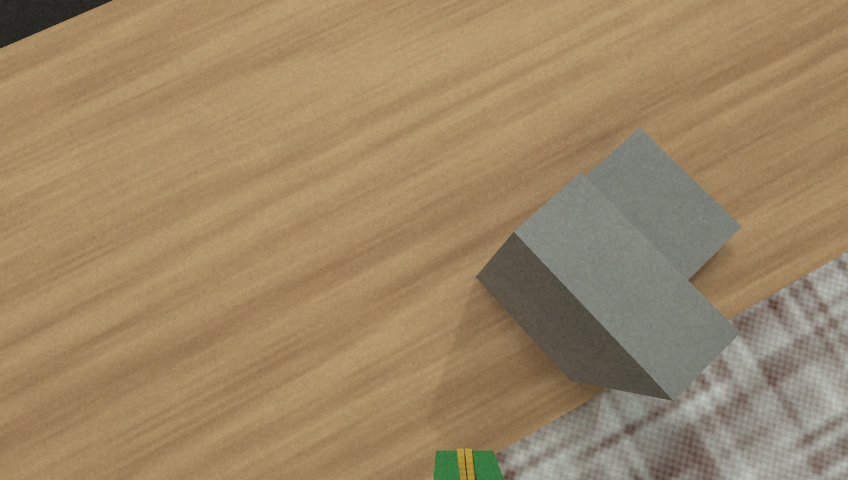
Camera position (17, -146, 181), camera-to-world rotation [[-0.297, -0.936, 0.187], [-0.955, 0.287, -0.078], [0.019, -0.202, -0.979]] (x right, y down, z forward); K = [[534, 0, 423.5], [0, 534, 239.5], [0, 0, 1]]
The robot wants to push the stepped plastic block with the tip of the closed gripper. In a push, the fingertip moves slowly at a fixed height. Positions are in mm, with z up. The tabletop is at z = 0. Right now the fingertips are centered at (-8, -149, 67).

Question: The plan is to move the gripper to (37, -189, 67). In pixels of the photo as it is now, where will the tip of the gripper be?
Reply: (573, 202)

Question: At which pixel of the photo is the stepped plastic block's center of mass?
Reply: (594, 272)

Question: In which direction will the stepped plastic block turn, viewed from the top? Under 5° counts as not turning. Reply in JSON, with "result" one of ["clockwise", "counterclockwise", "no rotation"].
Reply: {"result": "clockwise"}
